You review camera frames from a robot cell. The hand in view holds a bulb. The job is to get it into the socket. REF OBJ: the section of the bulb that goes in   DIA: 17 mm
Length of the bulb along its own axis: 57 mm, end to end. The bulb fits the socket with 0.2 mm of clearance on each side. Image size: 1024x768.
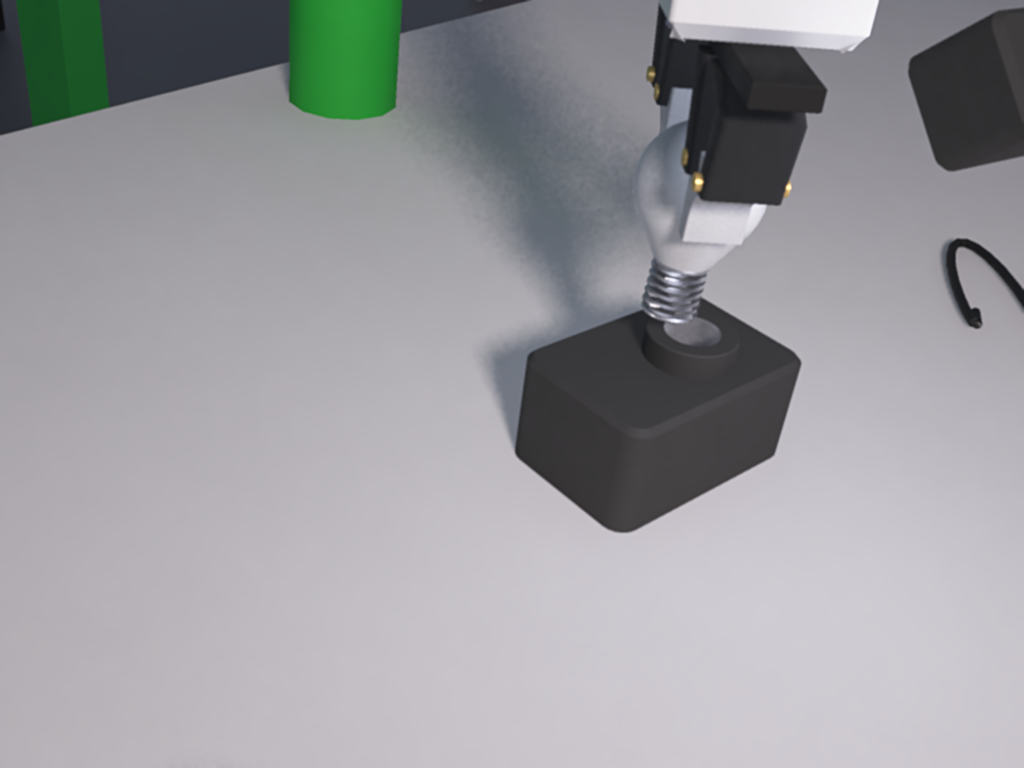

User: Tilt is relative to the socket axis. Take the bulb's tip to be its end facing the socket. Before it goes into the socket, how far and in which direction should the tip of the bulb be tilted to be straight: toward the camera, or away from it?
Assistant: 3.5° away from the camera
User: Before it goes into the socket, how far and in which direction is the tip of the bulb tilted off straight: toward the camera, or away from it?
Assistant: 3.5° toward the camera
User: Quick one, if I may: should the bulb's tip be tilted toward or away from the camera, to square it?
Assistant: Away
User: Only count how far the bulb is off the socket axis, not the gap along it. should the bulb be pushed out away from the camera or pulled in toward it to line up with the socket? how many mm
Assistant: pushed out away from the camera, 7.5 mm
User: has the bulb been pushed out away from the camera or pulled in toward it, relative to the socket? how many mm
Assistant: pulled in toward the camera, 7.5 mm
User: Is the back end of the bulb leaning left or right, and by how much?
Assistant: Right, 2.5°
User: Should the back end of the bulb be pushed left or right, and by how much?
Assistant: Left, 2.5°
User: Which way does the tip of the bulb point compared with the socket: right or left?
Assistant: Left
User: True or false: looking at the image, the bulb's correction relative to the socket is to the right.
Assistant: True
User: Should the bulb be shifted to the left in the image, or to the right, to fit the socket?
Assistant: It should be shifted to the right.
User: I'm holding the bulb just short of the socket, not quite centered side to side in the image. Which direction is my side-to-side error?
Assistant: Leftward.
